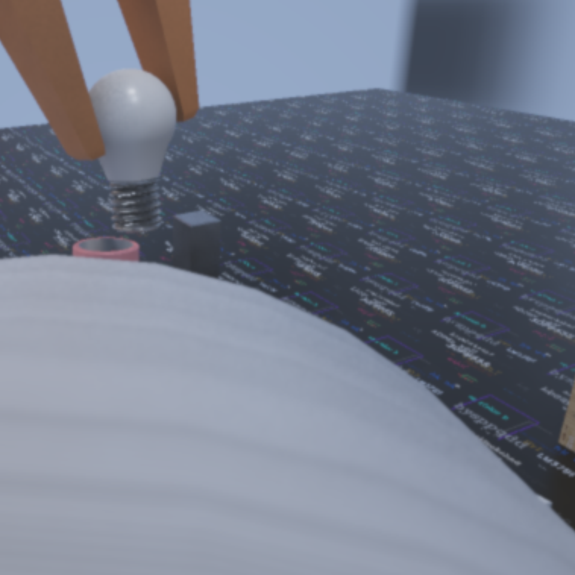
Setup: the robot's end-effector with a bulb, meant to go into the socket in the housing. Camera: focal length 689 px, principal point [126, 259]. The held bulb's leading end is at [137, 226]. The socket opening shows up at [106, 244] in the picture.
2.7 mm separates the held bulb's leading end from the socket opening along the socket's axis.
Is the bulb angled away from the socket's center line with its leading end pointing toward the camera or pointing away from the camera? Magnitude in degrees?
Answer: 1° away

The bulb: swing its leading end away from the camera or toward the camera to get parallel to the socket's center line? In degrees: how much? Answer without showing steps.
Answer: 1° toward

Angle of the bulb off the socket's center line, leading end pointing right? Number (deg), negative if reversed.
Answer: 4

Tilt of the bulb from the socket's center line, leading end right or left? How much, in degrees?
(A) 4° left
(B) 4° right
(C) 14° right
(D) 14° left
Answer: B

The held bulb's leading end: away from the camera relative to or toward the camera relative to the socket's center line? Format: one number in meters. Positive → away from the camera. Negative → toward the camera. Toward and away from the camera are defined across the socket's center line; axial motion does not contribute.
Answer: 0.0068

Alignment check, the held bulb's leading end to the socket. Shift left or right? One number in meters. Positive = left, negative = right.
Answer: 0.0072

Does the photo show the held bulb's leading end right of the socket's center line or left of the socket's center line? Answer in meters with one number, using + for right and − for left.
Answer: 0.0072

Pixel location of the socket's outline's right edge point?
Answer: [133, 244]

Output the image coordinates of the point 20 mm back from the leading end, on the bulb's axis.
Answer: [130, 141]

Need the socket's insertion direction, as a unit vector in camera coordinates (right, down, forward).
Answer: [0.00, 0.96, 0.26]

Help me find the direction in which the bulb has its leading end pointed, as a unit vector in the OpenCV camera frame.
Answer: [0.08, 0.96, 0.28]

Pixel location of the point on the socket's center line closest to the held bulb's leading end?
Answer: [105, 233]

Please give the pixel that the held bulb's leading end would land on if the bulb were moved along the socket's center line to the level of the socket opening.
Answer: [136, 237]
